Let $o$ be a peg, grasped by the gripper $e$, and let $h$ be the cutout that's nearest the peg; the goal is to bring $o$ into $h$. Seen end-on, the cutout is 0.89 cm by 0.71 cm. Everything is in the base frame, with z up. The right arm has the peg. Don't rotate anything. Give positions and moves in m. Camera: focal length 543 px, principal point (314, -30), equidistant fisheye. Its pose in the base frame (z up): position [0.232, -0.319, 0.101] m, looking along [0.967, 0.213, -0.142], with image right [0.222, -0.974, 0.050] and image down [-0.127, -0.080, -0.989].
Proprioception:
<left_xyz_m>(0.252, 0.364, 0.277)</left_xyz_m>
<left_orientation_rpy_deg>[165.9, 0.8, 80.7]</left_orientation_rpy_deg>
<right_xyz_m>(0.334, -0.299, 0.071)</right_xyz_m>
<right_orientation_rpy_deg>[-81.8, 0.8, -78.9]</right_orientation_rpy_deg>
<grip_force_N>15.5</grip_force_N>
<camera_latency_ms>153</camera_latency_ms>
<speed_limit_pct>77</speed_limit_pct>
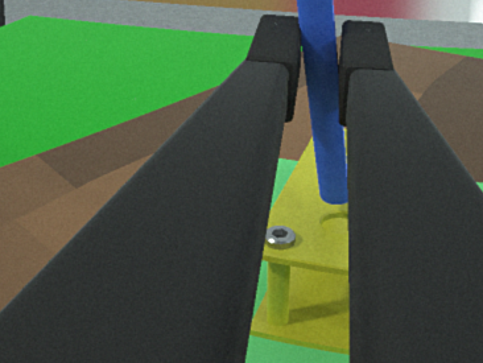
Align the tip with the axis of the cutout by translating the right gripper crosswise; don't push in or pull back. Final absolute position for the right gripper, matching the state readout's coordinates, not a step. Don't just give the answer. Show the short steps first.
Now at (0.334, -0.299, 0.071)
Move by (-0.004, -0.002, 0.000)
x: 0.334 - 0.004 = 0.330
y: -0.299 - 0.002 = -0.301
z: 0.071 + 0.000 = 0.071
=> (0.330, -0.301, 0.071)
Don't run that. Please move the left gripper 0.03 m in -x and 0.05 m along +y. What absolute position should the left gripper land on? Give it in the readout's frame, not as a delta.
(0.222, 0.414, 0.277)
